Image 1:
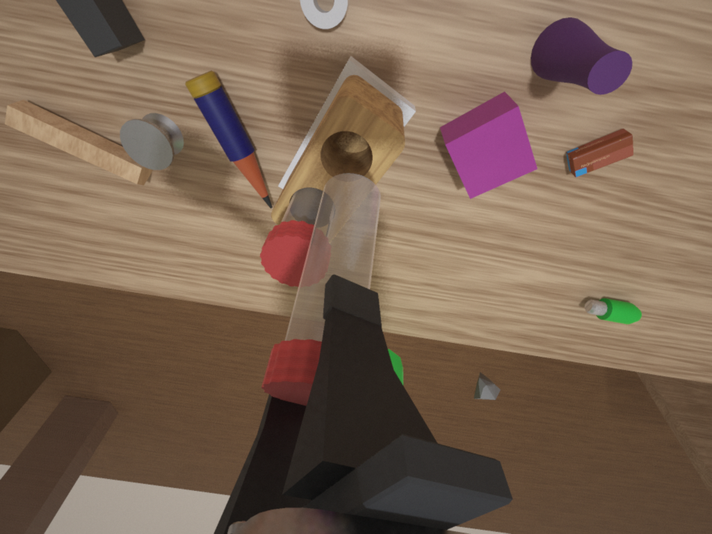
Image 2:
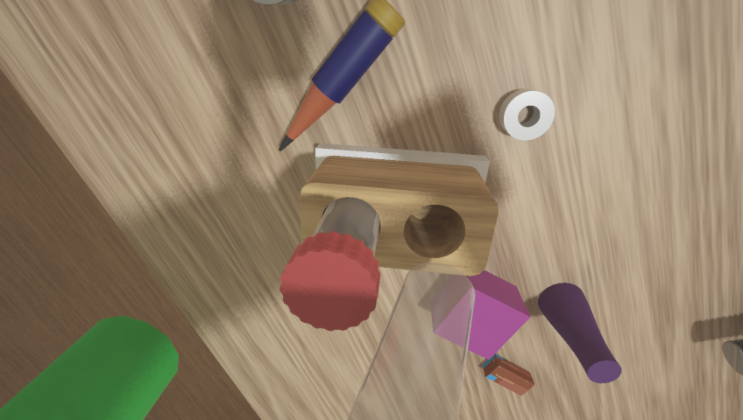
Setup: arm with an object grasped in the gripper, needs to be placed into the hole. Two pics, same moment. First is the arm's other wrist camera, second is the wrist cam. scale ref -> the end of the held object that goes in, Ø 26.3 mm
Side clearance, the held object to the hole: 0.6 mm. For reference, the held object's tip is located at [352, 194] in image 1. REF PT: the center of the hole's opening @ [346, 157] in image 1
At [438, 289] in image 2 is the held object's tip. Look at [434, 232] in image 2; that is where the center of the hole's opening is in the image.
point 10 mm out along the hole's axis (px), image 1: [344, 165]
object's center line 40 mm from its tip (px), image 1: [338, 266]
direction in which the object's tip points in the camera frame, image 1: [0.13, -0.82, 0.55]
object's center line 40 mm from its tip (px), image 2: [413, 381]
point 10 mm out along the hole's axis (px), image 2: [435, 243]
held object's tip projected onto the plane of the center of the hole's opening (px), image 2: [433, 245]
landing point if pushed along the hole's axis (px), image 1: [357, 164]

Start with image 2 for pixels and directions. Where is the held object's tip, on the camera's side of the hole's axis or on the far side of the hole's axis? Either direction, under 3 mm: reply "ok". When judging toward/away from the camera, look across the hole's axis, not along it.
far side

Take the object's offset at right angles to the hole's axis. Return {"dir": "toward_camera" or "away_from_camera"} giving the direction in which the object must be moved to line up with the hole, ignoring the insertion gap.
{"dir": "toward_camera"}

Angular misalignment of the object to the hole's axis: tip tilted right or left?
right

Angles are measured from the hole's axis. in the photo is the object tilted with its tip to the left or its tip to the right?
right

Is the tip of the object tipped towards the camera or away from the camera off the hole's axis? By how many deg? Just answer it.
towards, 2°

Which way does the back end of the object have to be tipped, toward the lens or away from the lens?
Toward the lens
